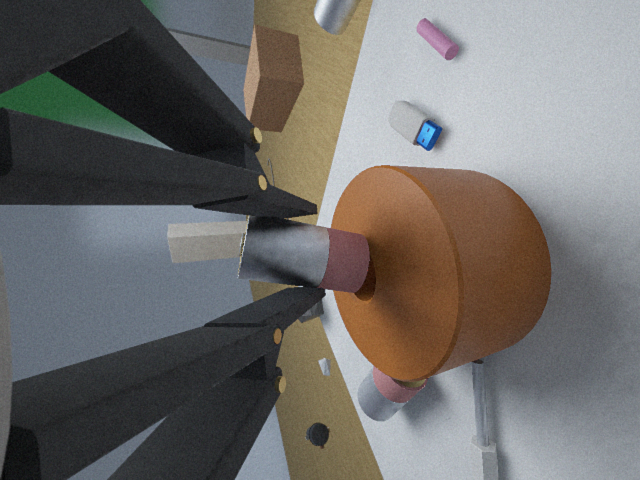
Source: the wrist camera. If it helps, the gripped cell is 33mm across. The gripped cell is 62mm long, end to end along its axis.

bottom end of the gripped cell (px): [355, 263]
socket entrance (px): [357, 273]
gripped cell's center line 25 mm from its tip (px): [312, 256]
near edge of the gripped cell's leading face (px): [369, 260]
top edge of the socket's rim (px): [353, 245]
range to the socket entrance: 15.8 cm
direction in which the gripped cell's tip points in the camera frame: [0.94, 0.17, 0.29]
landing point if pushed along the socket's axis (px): [363, 262]
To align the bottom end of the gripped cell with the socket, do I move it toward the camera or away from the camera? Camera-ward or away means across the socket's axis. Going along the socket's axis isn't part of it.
away
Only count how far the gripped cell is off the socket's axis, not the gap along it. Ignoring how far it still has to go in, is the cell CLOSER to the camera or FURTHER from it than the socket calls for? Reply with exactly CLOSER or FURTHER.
CLOSER
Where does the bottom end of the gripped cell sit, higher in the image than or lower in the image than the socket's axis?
higher
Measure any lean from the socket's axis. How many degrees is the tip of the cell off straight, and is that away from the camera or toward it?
4°, toward the camera
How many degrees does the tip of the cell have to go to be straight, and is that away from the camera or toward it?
4°, away from the camera
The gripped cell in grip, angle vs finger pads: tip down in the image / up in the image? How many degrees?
15° down
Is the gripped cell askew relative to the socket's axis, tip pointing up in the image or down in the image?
down
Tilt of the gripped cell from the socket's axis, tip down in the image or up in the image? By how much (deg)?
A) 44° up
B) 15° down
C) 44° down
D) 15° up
B
